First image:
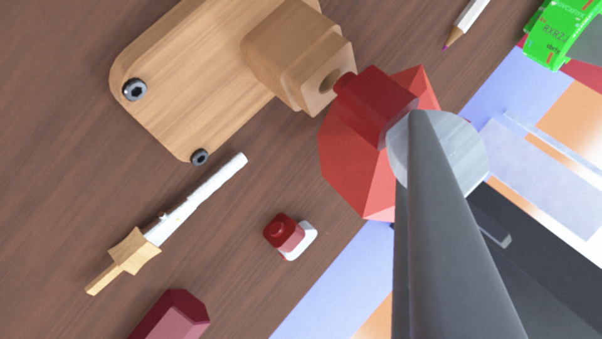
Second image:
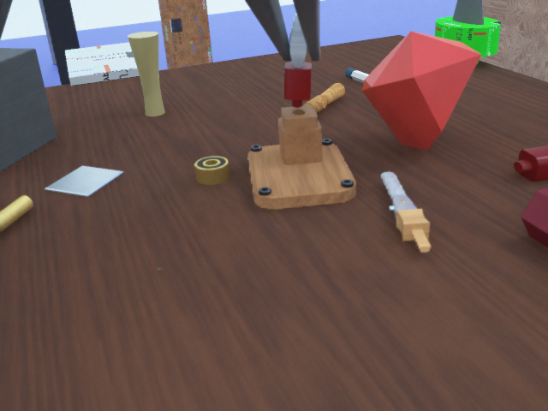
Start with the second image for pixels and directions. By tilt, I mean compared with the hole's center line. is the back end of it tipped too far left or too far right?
right

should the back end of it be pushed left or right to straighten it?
left

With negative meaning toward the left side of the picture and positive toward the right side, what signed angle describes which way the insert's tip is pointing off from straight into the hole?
-4°

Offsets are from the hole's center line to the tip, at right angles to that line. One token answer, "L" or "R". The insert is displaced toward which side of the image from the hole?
L

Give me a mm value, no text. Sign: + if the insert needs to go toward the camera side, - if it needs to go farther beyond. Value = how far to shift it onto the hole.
1.9

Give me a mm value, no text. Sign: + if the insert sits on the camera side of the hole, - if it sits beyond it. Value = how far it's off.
-1.9
